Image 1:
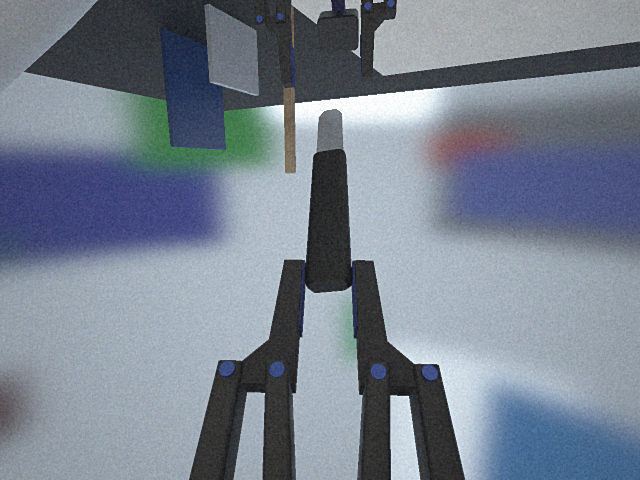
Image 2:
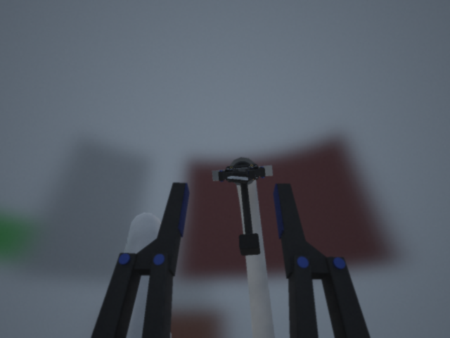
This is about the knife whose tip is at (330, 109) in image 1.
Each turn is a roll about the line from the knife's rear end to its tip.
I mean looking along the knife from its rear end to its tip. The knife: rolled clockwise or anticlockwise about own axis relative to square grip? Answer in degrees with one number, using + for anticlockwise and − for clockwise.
10.5

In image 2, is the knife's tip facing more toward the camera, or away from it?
Toward
